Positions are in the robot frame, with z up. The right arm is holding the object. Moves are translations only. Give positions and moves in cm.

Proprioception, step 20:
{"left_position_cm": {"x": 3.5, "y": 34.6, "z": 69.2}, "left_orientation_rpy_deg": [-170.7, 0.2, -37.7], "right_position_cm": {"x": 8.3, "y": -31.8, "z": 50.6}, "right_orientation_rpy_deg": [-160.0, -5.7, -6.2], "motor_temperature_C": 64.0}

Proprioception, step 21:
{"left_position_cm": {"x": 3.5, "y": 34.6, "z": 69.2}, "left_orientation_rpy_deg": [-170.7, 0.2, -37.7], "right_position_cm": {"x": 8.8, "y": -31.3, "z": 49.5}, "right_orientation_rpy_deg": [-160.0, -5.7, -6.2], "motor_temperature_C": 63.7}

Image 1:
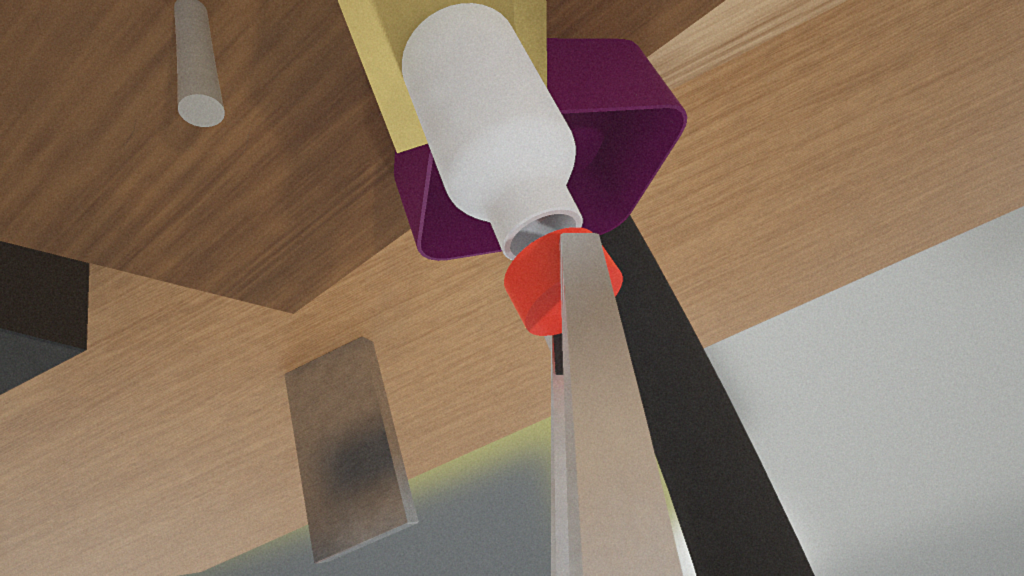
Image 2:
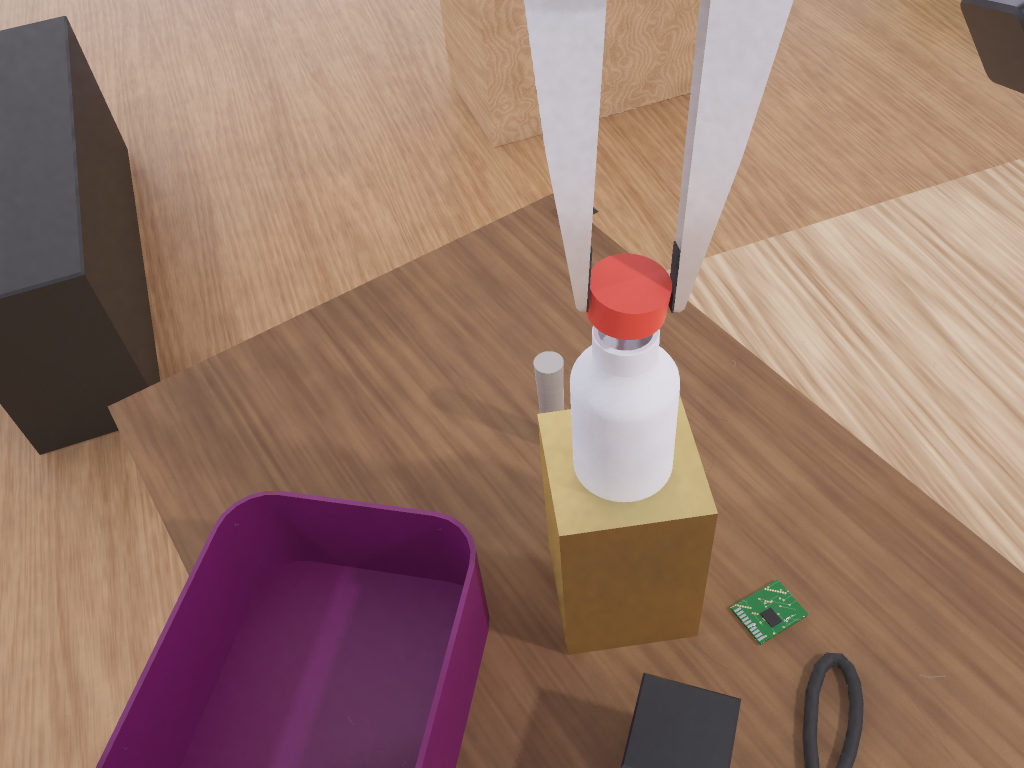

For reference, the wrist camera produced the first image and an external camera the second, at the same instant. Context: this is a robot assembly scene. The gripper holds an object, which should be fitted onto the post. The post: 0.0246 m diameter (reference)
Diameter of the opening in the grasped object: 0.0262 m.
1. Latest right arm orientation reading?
[-160.0, -5.7, -6.2]
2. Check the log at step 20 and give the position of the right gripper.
{"x": 8.3, "y": -31.8, "z": 50.6}
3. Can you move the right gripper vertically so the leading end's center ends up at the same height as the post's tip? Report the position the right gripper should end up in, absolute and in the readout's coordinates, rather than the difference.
{"x": 8.8, "y": -31.3, "z": 48.6}
